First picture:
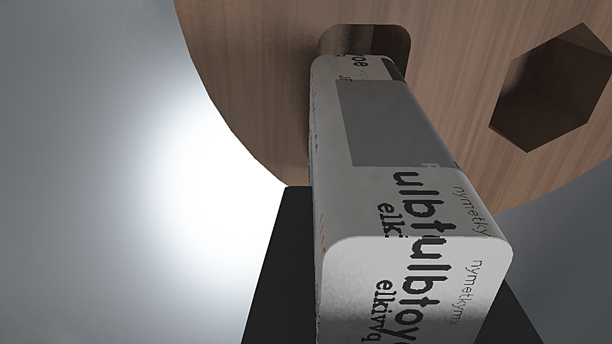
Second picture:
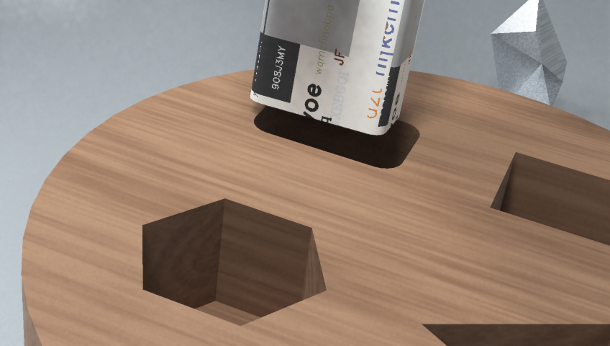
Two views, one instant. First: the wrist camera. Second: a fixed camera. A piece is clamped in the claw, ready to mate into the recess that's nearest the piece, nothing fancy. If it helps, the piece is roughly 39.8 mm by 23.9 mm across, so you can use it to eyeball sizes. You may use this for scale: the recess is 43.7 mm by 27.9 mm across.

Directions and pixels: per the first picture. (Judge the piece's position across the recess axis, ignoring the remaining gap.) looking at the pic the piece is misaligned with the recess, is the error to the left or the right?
to the left
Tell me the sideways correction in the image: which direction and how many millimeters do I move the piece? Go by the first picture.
Right, 4 mm
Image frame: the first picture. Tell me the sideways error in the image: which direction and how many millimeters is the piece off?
Left, 4 mm
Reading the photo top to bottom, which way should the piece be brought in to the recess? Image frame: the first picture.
Toward the top
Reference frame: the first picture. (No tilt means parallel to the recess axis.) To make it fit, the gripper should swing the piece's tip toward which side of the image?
Left
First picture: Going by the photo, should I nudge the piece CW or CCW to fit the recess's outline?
Nudge it 1.8° CW.
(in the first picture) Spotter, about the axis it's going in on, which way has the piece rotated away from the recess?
Counterclockwise
